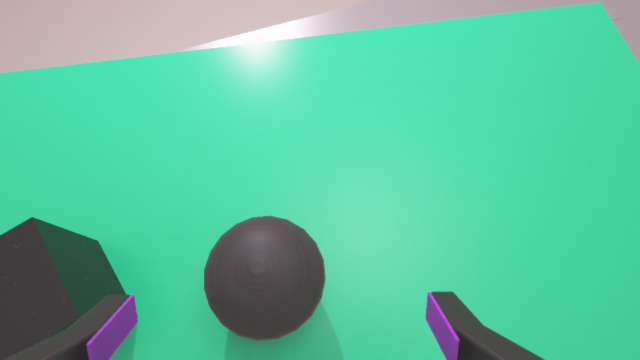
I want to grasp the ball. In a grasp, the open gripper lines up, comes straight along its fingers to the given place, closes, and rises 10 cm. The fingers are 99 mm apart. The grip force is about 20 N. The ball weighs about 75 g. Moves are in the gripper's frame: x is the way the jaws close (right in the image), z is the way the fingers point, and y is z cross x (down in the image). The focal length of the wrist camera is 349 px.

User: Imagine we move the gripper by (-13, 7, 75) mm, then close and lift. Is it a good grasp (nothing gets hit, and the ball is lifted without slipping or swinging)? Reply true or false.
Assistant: true

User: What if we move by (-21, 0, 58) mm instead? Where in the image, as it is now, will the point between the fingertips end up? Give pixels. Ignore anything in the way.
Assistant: (249, 239)

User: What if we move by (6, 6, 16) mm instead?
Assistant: (301, 295)

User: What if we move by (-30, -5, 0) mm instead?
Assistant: (194, 294)

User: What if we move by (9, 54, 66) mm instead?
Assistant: (309, 323)
